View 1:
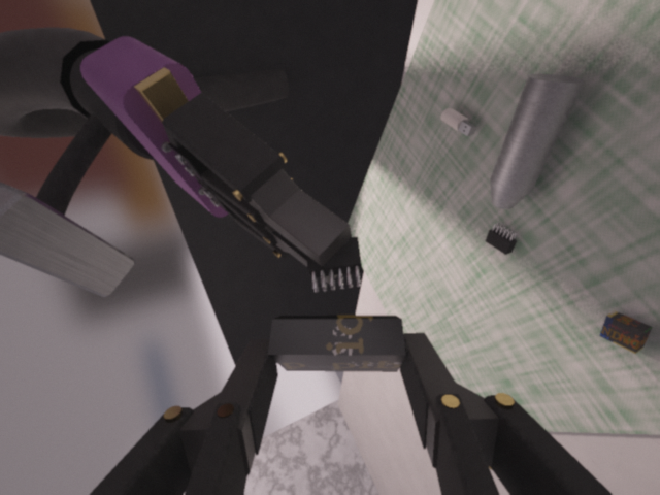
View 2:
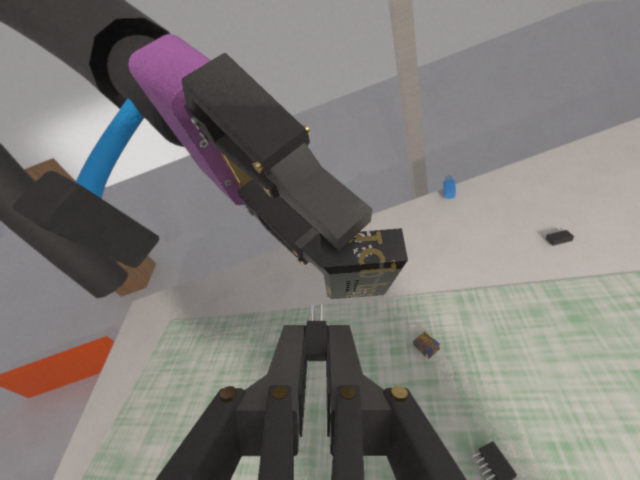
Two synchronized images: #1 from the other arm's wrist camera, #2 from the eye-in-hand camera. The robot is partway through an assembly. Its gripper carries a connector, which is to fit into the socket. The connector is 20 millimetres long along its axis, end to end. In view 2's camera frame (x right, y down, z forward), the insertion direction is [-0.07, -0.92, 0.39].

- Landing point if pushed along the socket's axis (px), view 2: (315, 290)
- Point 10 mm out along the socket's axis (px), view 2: (354, 308)
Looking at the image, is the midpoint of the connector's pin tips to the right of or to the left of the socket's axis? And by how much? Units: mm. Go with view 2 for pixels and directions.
Left, 16.4 mm
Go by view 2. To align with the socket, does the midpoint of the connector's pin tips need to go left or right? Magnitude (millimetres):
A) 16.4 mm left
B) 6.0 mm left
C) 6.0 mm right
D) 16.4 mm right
D
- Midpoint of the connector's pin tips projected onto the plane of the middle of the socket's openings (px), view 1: (336, 309)
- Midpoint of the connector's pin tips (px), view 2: (317, 310)
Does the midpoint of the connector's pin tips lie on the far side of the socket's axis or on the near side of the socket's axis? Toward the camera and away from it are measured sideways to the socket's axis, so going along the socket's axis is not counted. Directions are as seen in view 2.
Far side
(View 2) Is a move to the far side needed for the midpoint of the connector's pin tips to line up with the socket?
No
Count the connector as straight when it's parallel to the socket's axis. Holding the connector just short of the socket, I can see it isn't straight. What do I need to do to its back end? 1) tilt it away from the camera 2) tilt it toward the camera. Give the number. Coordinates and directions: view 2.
1
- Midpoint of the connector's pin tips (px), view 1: (337, 287)
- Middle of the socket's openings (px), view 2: (351, 286)
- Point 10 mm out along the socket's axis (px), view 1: (335, 301)
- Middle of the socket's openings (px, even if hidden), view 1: (334, 323)
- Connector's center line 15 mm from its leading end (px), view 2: (316, 345)
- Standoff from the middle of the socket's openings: 9.1 mm
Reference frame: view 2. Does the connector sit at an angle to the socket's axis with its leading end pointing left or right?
Right
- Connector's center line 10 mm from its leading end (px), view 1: (335, 264)
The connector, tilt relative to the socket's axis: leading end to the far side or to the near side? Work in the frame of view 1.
Far side
